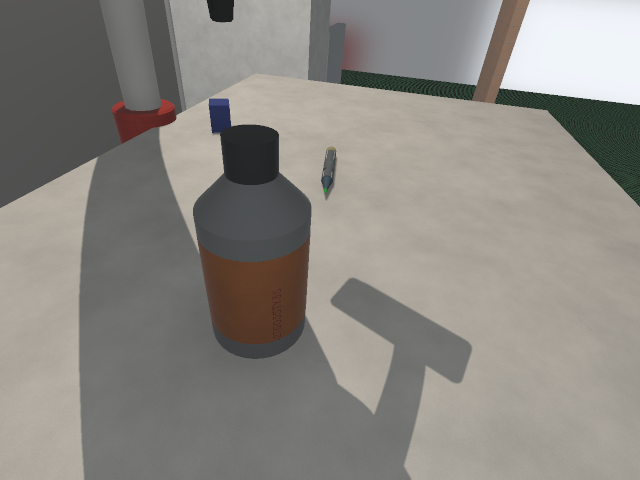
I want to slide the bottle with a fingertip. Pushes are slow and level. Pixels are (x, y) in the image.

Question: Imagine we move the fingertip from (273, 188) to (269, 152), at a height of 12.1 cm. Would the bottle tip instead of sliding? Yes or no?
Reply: Yes
